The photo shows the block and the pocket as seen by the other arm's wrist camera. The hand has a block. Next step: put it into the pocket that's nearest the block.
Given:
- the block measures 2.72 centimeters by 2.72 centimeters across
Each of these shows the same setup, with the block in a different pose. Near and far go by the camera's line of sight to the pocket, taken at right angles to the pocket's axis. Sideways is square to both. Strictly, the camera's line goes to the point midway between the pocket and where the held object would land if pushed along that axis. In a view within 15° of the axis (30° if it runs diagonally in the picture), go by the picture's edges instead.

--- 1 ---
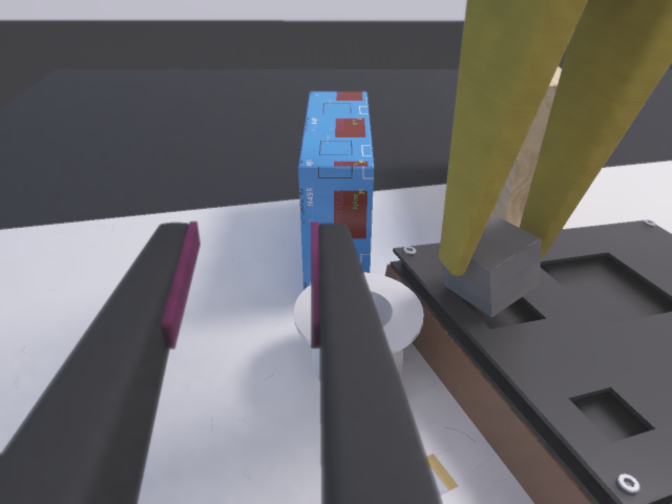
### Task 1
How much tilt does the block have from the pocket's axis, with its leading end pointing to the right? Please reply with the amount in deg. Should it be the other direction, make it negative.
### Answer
14
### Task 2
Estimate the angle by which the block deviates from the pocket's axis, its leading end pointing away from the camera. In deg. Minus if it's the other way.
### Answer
13
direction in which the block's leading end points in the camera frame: [0.18, 0.79, 0.59]
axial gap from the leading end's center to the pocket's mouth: 0.53 cm

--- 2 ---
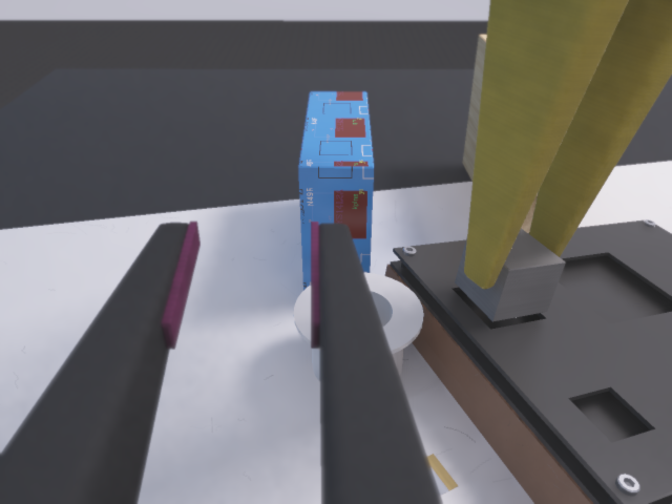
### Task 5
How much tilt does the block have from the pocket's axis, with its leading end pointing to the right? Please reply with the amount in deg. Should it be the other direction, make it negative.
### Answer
0
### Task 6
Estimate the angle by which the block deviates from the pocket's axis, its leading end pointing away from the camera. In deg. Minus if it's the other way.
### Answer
0
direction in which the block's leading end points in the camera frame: [-0.12, 0.86, 0.50]
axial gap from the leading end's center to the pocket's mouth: 0.25 cm

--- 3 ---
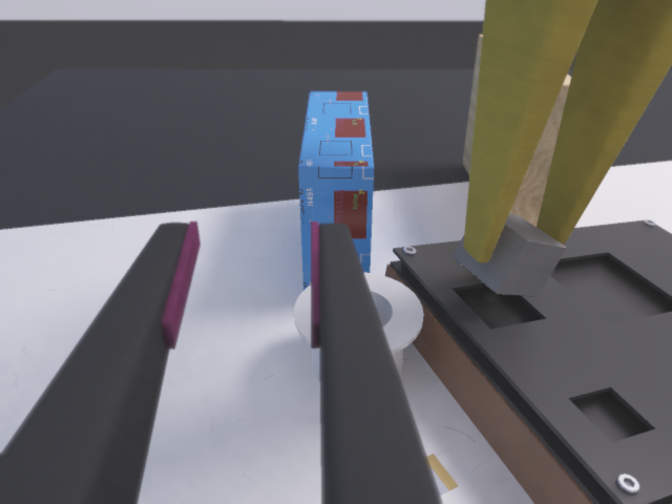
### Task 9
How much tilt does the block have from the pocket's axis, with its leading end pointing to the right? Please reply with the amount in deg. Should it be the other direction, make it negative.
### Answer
-11
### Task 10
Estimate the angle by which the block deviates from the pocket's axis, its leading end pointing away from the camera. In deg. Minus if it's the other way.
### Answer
-13
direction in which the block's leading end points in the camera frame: [-0.38, 0.86, 0.35]
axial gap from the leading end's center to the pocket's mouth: 0.85 cm

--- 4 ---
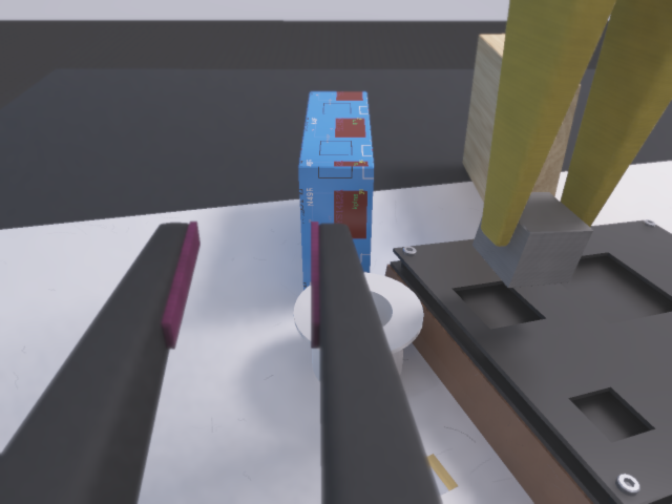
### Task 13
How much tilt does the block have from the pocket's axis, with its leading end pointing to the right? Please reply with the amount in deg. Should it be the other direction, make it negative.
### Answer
-3
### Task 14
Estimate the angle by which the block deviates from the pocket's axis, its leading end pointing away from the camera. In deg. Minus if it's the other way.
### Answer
3
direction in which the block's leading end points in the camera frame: [-0.15, 0.82, 0.55]
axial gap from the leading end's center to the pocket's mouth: 2.26 cm

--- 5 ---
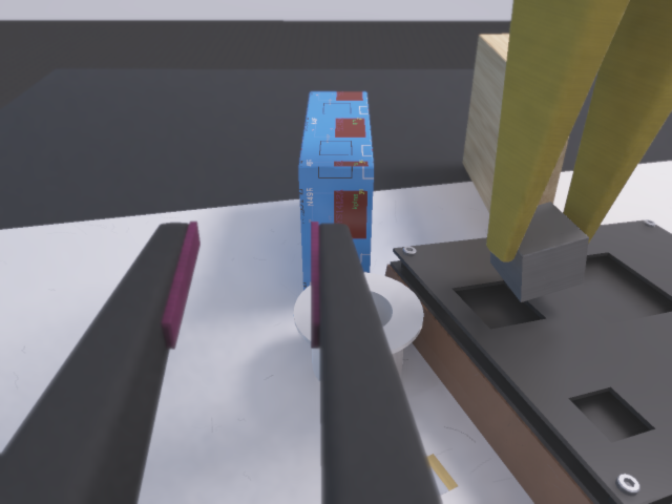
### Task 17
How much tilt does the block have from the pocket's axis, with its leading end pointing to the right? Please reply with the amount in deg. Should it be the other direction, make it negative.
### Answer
12
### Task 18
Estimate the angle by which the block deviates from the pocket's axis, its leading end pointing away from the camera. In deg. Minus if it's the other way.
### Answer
14
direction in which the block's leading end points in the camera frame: [0.16, 0.78, 0.60]
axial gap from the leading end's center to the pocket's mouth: 1.09 cm

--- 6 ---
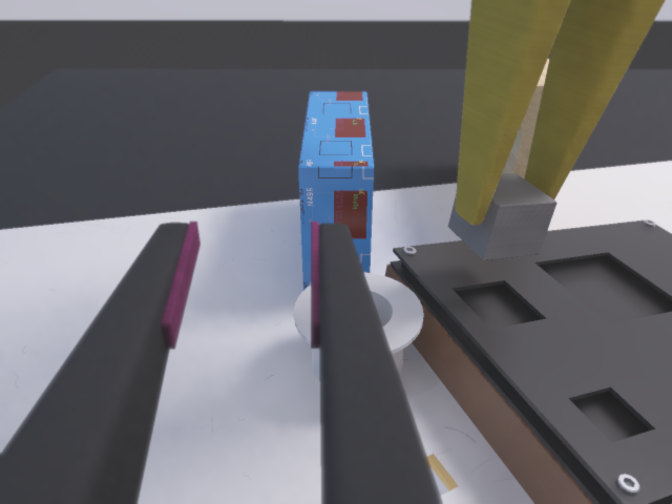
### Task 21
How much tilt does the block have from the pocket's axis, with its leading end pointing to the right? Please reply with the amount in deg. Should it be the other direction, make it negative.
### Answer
0
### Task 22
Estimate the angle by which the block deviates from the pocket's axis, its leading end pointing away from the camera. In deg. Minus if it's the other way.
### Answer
0
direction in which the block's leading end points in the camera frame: [-0.13, 0.86, 0.50]
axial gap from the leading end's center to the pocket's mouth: 2.18 cm

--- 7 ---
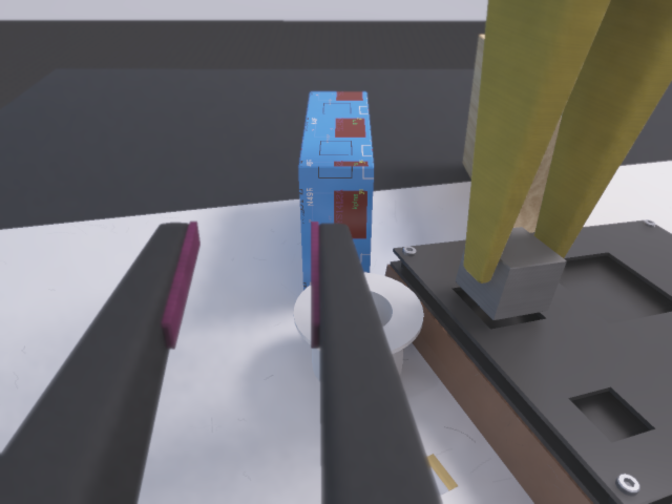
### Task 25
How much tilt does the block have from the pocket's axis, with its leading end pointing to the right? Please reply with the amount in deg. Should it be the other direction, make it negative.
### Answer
0
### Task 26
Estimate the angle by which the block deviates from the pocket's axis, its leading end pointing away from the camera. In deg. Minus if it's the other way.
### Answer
0
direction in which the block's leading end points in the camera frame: [-0.13, 0.86, 0.50]
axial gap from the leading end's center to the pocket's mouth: 0.34 cm

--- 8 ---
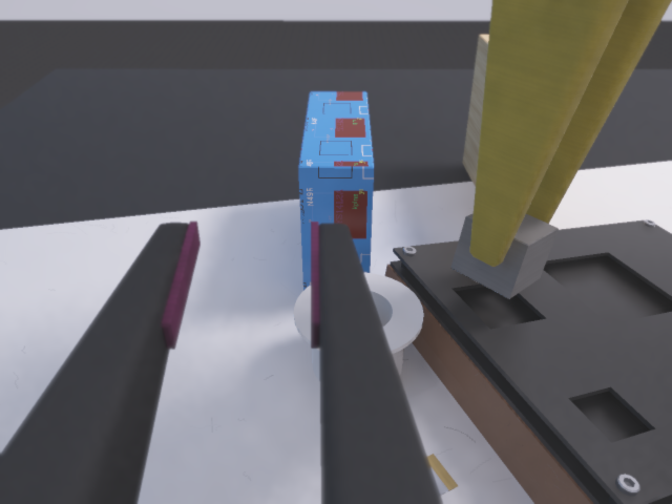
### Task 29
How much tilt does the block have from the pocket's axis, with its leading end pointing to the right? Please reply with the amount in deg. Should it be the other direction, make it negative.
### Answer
-1
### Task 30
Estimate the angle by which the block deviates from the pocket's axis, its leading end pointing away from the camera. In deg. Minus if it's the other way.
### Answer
-3
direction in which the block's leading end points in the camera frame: [-0.16, 0.87, 0.47]
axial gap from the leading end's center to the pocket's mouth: 1.05 cm
